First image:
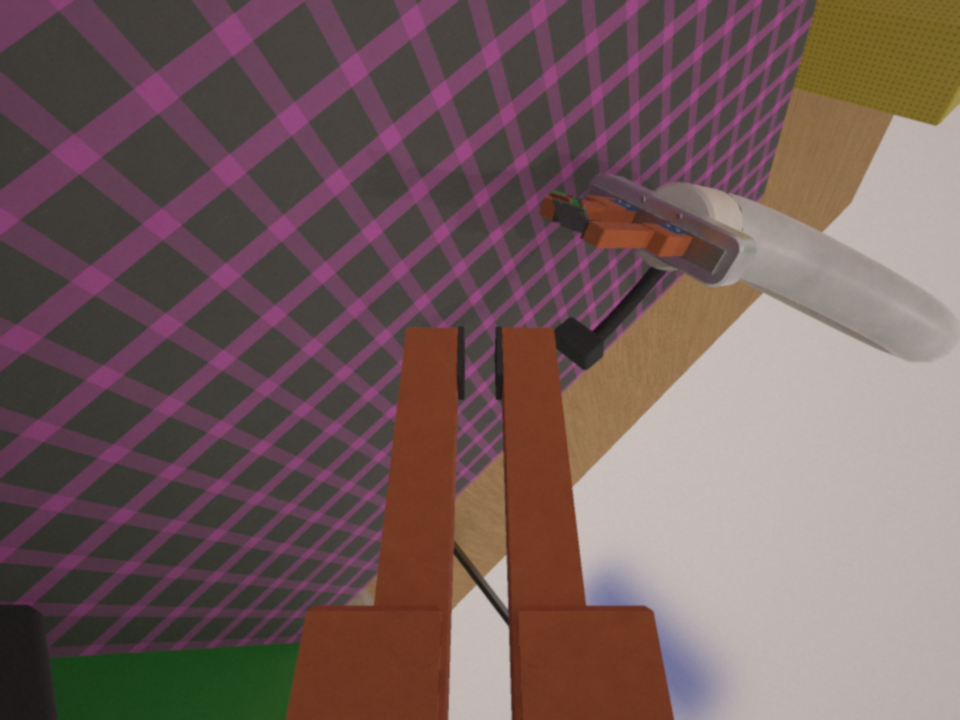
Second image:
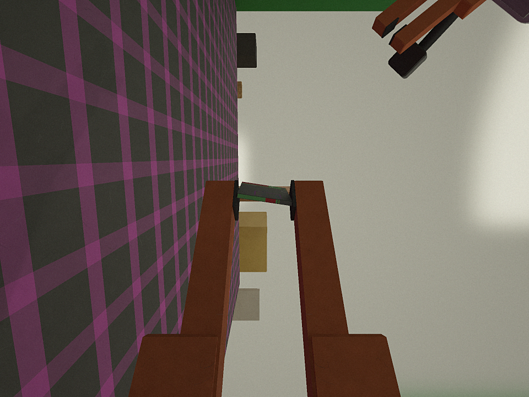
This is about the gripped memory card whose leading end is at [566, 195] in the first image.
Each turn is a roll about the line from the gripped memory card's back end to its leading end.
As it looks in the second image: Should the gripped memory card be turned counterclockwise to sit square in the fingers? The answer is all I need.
Yes
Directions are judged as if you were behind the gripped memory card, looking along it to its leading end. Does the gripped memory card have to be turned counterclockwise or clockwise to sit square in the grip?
Counterclockwise
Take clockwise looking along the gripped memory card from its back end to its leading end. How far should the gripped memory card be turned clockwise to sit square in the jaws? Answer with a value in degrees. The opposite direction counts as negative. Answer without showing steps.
-9
